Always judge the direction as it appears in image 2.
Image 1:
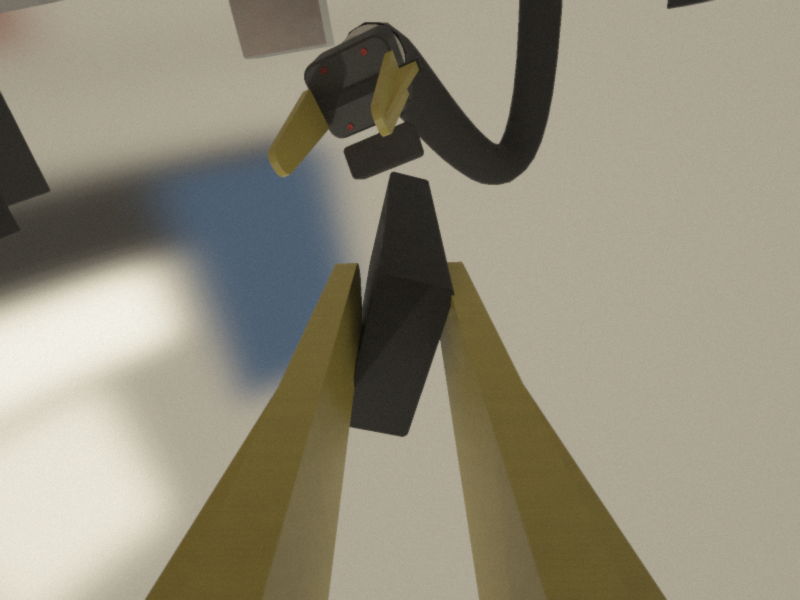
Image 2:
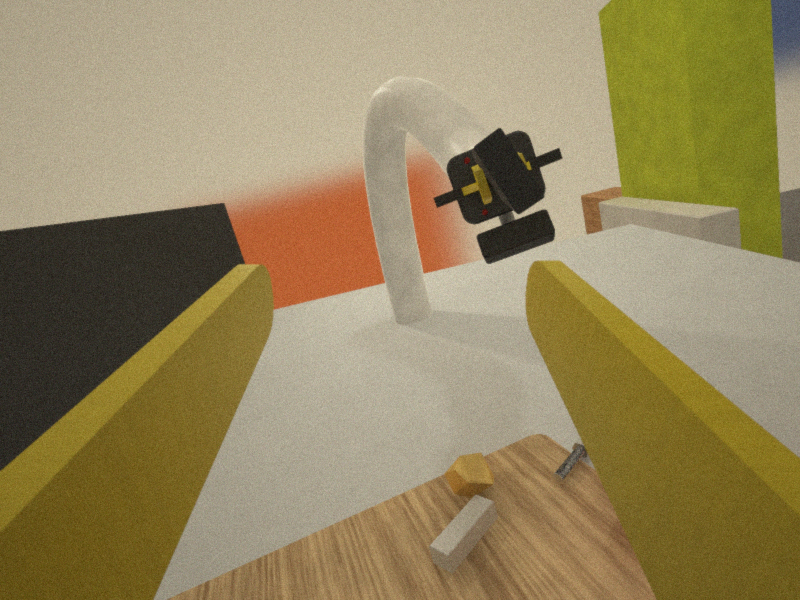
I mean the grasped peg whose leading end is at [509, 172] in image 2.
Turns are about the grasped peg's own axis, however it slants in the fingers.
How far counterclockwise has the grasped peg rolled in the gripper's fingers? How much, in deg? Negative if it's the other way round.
14
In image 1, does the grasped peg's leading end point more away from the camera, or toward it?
Away
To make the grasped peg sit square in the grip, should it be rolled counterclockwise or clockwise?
Clockwise
